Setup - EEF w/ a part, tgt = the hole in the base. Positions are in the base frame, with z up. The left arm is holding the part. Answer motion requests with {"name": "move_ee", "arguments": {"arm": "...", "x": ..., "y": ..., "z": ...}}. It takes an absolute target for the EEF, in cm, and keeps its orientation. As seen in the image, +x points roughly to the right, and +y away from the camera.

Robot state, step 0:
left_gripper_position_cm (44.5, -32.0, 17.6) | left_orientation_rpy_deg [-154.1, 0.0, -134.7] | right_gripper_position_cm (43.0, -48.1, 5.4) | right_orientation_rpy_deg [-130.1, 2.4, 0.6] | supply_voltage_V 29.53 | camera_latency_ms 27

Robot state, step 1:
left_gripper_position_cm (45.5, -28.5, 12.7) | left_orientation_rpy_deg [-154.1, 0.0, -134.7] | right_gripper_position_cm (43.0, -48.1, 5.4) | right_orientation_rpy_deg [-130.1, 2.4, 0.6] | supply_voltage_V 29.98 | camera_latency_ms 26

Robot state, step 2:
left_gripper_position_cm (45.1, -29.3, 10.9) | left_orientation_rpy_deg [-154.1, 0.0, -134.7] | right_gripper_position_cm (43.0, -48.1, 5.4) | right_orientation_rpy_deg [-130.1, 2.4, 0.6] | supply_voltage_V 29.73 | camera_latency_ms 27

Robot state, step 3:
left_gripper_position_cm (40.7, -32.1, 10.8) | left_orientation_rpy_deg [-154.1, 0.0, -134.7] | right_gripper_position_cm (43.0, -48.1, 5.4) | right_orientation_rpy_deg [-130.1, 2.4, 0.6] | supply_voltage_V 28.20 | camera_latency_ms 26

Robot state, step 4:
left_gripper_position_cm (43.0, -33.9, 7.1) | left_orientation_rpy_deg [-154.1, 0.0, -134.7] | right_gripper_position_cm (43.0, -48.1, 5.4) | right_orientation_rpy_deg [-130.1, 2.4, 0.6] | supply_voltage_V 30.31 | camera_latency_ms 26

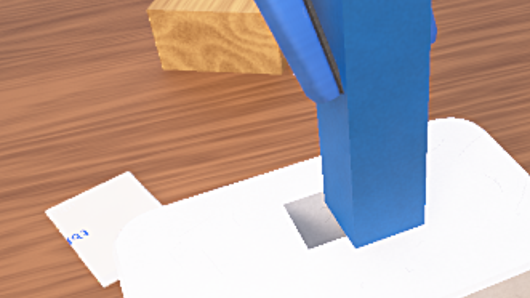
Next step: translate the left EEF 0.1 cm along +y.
{"name": "move_ee", "arguments": {"arm": "left", "x": 43.0, "y": -33.8, "z": 7.1}}

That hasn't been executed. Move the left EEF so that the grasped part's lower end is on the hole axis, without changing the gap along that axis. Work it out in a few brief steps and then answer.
Now at (43.0, -33.9, 7.1)
Move by (-1.0, 0.4, 0.0)
x: 43.0 - 1.0 = 42.0
y: -33.9 + 0.4 = -33.5
z: 7.1 + 0.0 = 7.1
Answer: {"name": "move_ee", "arguments": {"arm": "left", "x": 42.0, "y": -33.5, "z": 7.1}}

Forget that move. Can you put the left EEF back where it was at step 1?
{"name": "move_ee", "arguments": {"arm": "left", "x": 45.5, "y": -28.5, "z": 12.7}}
